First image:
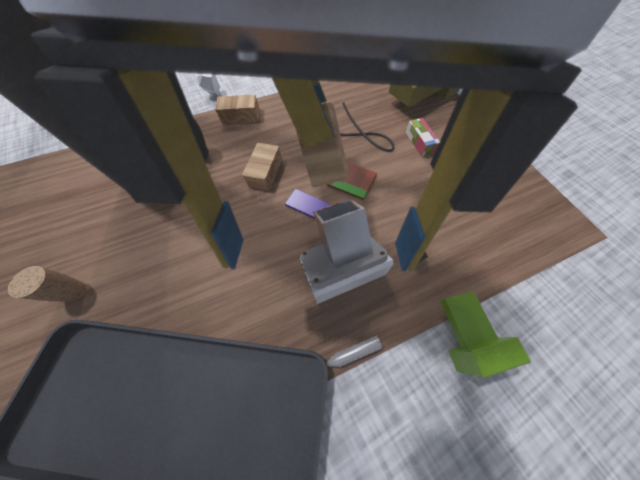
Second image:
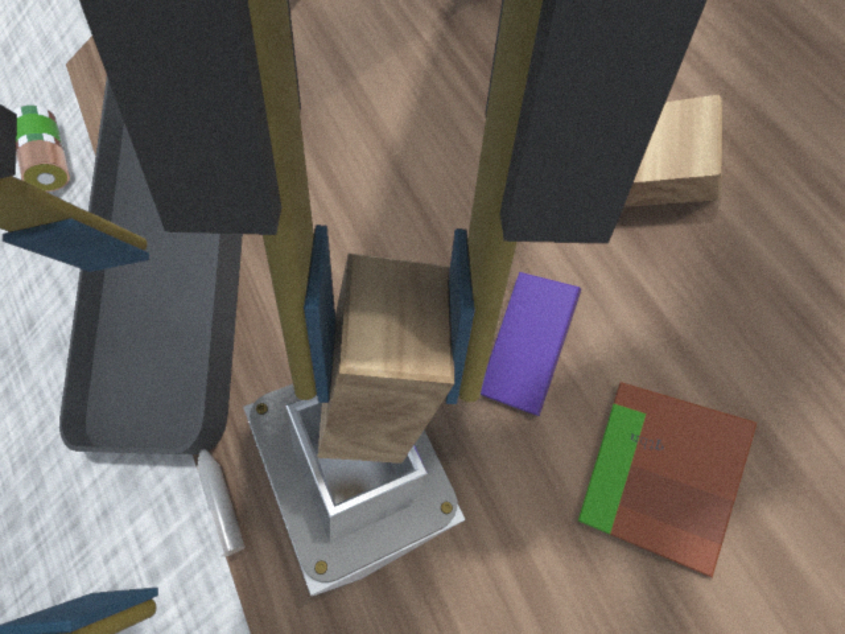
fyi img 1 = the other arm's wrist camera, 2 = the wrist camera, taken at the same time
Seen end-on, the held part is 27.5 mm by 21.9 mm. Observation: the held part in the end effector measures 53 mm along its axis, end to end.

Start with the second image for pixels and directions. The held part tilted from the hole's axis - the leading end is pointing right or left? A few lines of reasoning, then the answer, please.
Leading end at (362, 411)
50 mm back along its center line: (397, 320)
If it were straight, that would be at (374, 322)
The difference has a component of 22.3 px right
At about 4.99 px/mm, that's 22.3 / 4.99 = 4.5 mm
Its tail end leans asin(4.5 / 50) = 5° that way, so its leading end points left
Answer: Left
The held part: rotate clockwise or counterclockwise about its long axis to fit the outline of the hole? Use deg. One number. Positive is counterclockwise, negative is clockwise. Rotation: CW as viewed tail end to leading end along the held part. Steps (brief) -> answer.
Across its leading end, its midline runs from (325, 408) to (398, 414)
Matched to the hole, that would run from (327, 424) to (395, 399)
So it's rolled about 26° clockwise
Answer: +26
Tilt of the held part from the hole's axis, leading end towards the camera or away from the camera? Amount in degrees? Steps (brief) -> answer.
If it were straight, the held part would be seen about 21° from end-on
It's seen about 23° from end-on
Its tail end leans 23 - 21 = 2° away from the camera, so its leading end points towards the camera
Answer: 2° towards
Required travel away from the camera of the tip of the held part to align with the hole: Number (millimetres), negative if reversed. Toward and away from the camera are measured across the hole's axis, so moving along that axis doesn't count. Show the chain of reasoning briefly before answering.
The second image: leading end at (362, 411), hole at (356, 438)
The first image: leading end at (331, 181), hole at (337, 209)
Let g be the gap along the axis, d the offset away from the second image's camera, and s the offset to the right in the second image
s ≈ 0.7 mm
In the second image it looks 7.2 mm out along the axis: 0.31 g + 0.95 d - 0.01 s = 7.2
In the first image it looks 23.5 mm out along the axis: 0.93 g + 0.1 d + 0.36 s = 23.5
Solving: g = 25.1 mm, d = -0.6 mm
Answer: +0.6
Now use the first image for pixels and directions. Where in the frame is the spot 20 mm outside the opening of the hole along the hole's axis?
(331, 187)
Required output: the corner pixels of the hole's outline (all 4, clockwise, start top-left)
(316, 211), (348, 200), (360, 208), (324, 221)
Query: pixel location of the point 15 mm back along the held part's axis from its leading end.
(326, 162)
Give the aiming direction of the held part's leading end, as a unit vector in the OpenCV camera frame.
[0.24, 0.89, 0.39]
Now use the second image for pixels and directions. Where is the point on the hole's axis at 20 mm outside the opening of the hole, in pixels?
(358, 415)
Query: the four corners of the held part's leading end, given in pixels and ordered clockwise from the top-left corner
(328, 365), (399, 372), (397, 460), (321, 455)
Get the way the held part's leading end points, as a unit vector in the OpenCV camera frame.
[-0.22, 0.50, 0.84]
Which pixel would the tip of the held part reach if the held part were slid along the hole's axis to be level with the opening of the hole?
(358, 441)
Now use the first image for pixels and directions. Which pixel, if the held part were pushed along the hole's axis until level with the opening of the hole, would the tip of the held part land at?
(338, 209)
